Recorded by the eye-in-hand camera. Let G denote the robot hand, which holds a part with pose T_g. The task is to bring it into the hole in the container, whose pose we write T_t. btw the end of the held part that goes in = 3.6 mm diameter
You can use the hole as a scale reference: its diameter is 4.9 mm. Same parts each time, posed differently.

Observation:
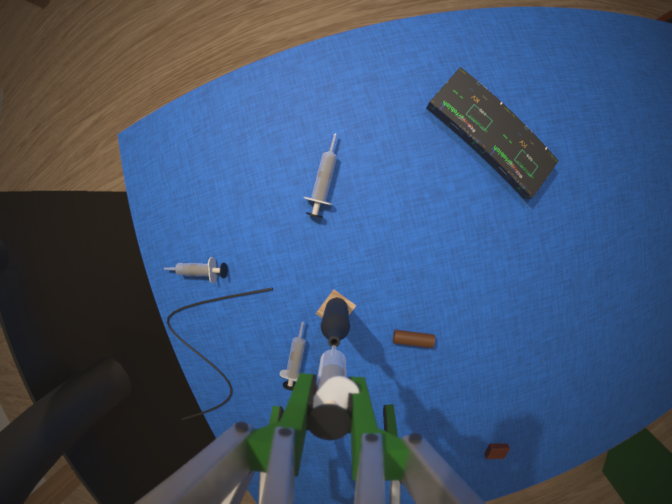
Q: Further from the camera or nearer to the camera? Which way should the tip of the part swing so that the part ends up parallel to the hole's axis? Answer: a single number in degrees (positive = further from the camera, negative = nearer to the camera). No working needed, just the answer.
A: 4

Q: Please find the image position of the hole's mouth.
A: [334, 342]

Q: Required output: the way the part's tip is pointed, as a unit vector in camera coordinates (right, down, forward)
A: [0.02, -0.07, 1.00]

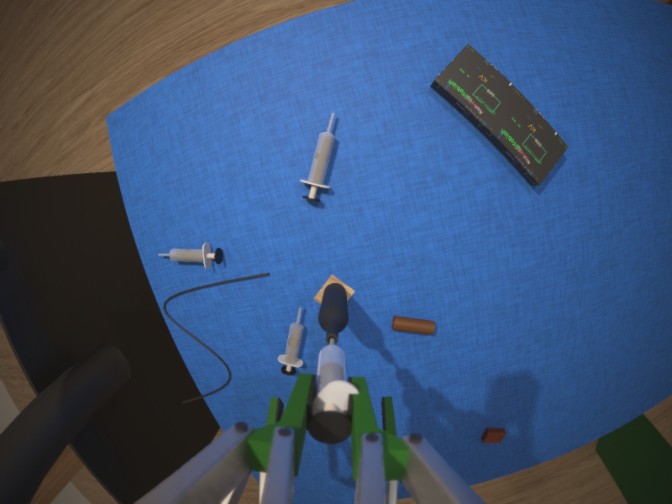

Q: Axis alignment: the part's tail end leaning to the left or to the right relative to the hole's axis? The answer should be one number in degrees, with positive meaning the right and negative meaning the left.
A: 1

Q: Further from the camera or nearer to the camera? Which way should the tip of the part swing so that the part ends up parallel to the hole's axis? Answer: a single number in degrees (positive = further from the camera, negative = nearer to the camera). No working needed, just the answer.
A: 4

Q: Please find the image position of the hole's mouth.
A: [332, 339]

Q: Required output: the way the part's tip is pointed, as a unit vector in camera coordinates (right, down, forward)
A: [0.00, -0.16, 0.99]

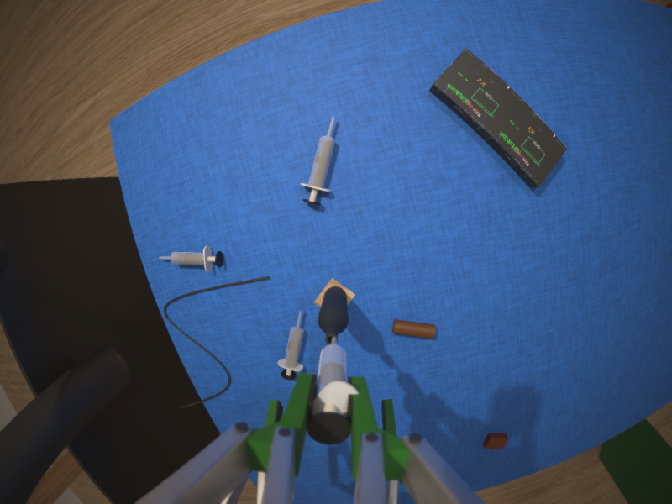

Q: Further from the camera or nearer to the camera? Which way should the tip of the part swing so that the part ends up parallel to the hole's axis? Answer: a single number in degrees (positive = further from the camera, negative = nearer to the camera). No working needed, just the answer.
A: 6

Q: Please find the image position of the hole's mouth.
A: [331, 339]

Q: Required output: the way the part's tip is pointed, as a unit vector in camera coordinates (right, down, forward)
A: [0.02, -0.18, 0.98]
